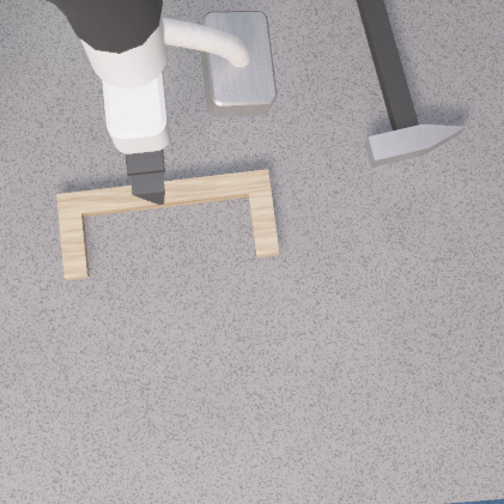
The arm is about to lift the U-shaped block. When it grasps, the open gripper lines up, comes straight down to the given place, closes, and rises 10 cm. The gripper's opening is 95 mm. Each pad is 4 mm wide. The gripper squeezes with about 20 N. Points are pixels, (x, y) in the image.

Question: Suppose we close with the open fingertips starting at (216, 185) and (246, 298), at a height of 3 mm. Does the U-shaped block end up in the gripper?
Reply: No.
